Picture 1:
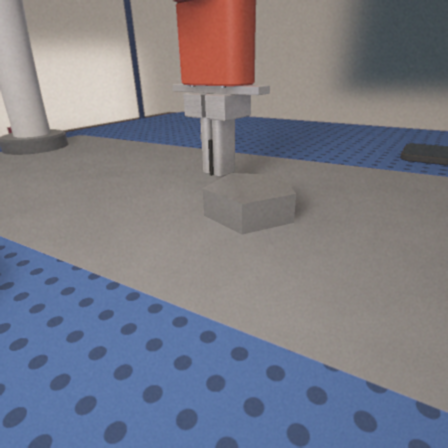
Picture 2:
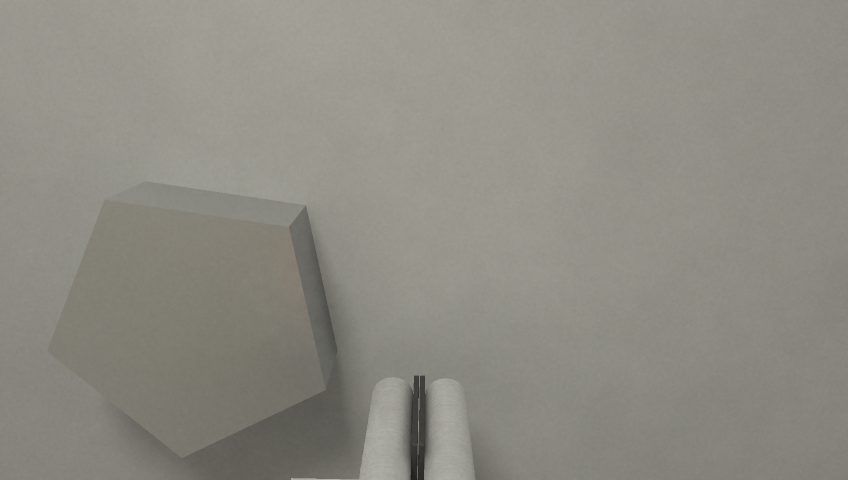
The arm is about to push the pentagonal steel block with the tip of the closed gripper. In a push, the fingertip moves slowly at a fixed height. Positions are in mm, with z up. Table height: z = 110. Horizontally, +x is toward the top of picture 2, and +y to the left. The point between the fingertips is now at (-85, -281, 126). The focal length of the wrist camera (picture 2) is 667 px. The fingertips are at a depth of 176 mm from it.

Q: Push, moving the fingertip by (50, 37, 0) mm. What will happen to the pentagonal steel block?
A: It slides, and turns counterclockwise by about 40° (seen from above).
